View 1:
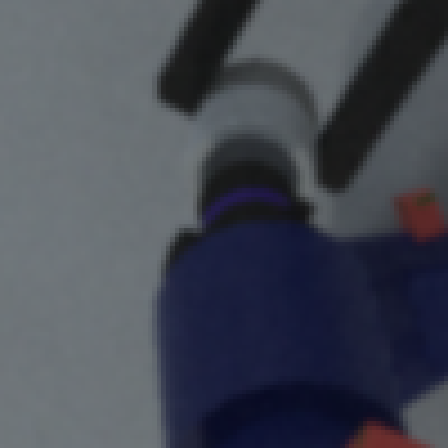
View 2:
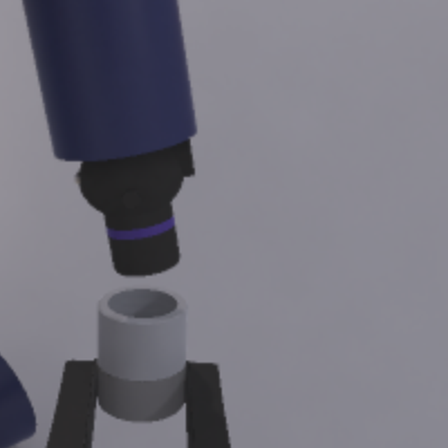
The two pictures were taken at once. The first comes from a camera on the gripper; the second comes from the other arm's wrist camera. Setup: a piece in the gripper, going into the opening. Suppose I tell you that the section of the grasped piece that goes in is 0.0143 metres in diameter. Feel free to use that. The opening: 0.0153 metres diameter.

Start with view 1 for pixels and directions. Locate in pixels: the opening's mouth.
x=249, y=181
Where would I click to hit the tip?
x=245, y=199
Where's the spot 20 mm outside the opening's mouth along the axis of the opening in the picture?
x=242, y=244
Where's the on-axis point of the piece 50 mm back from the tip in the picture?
x=283, y=427
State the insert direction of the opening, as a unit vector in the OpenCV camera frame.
[0.01, -0.51, 0.86]
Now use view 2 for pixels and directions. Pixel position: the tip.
x=147, y=264
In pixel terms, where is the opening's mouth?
x=142, y=303
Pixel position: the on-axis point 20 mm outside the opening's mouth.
x=144, y=215
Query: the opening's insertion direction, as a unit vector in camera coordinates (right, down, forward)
[-0.02, 0.93, 0.36]
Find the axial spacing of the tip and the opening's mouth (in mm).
10 mm
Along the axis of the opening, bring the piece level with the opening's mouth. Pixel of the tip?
x=146, y=306
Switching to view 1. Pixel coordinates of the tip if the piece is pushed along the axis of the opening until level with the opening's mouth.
x=248, y=170
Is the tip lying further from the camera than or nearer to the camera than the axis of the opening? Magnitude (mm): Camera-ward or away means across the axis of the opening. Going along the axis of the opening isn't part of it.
Nearer, 2 mm
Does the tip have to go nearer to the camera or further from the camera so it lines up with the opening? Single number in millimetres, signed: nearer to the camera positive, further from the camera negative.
-2
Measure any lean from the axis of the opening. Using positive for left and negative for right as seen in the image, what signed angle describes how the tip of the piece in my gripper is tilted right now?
9°
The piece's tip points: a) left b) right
a
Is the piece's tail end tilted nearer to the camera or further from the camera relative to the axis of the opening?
Further
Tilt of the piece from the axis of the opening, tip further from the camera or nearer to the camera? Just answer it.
Nearer
